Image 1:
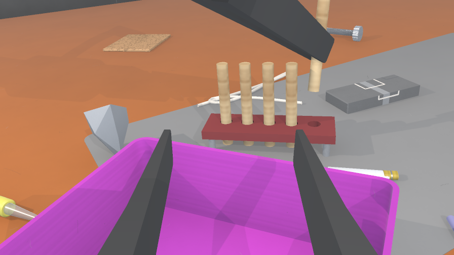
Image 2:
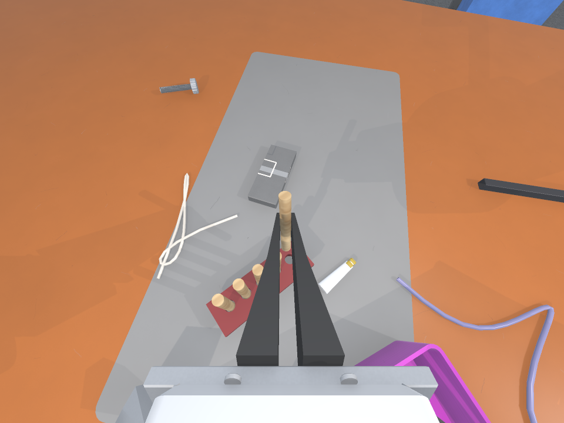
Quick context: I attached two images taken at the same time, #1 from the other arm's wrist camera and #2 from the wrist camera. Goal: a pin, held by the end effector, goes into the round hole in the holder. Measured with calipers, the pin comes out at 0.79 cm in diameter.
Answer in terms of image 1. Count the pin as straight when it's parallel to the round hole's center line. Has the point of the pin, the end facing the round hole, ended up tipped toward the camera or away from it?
Toward the camera
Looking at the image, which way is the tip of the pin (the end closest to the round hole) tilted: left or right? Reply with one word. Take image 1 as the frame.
left
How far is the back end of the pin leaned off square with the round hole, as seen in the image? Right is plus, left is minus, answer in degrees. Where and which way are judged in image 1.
4.8°
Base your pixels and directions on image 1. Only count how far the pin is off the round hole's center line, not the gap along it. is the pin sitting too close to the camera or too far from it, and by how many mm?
too far from the camera, 6 mm
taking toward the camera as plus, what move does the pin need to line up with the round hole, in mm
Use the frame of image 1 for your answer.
+6 mm
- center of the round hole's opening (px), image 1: (314, 123)
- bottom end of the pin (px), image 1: (313, 90)
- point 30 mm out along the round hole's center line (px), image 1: (315, 84)
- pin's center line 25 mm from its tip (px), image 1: (317, 54)
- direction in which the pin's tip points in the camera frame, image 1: [-0.05, 0.95, 0.30]
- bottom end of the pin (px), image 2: (286, 247)
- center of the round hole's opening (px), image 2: (289, 259)
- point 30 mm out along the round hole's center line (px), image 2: (292, 248)
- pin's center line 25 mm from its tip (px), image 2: (285, 230)
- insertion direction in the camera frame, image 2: [-0.03, 0.45, 0.89]
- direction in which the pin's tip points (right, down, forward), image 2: [0.02, 0.62, 0.78]
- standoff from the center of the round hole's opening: 23 mm
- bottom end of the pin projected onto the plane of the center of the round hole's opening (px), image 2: (284, 255)
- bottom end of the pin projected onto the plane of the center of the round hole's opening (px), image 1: (312, 120)
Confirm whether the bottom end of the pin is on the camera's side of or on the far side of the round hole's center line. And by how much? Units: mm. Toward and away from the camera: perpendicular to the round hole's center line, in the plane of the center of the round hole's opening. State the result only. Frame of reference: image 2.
3 mm to the far side
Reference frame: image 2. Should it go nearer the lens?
Yes
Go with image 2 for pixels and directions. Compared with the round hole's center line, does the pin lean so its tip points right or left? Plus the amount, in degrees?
5.2° right
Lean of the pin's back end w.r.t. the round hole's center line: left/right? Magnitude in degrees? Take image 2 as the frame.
5.2° left
